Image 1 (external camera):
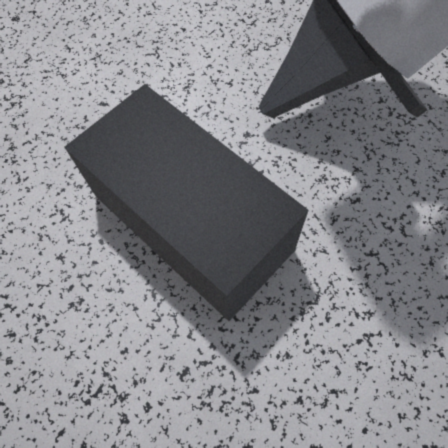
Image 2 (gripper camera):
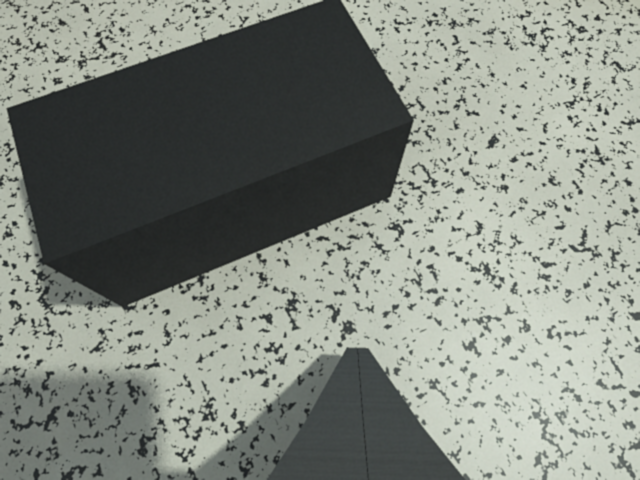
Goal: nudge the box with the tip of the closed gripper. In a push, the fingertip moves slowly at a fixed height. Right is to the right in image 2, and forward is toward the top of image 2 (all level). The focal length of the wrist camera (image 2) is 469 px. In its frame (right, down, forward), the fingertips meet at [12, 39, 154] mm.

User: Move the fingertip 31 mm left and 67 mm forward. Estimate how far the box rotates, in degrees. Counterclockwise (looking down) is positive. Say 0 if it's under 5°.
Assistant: 15

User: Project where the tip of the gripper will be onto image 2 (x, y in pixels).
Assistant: [269, 179]

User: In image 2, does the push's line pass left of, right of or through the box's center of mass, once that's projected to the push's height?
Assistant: Right of it
